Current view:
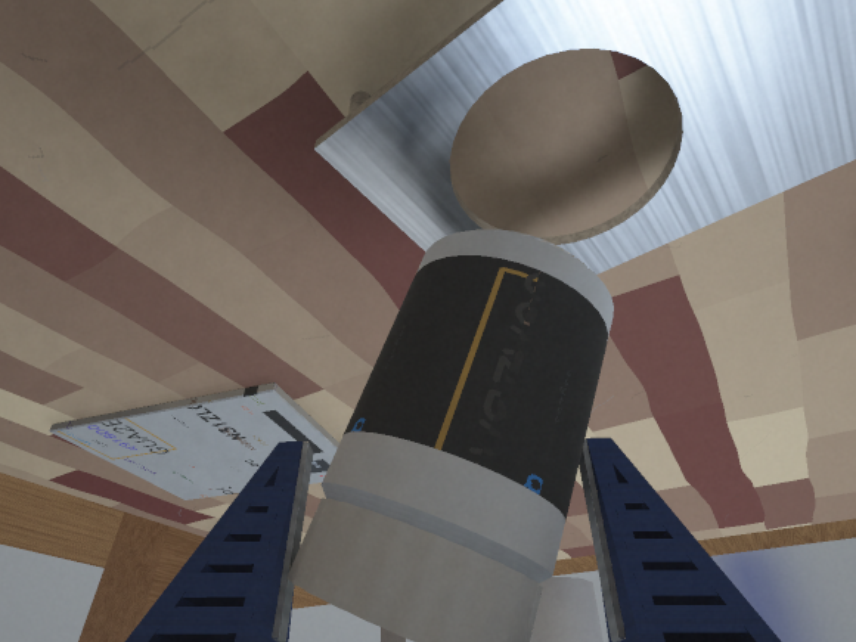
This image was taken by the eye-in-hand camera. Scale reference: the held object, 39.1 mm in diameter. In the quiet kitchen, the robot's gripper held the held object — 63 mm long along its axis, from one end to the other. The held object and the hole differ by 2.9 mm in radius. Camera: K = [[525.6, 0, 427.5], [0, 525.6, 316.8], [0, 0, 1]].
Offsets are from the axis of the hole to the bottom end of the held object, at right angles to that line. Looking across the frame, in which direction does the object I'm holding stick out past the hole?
To the left.
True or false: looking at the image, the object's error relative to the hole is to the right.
False
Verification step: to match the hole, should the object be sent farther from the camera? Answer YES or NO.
NO
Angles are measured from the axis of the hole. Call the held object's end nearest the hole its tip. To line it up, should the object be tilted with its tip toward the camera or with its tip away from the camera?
Tilt it 4° with its tip away from the camera.
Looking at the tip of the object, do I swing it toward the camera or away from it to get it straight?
Away
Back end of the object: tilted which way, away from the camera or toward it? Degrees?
Away from the camera, 4°
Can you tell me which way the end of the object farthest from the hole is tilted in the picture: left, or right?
Left
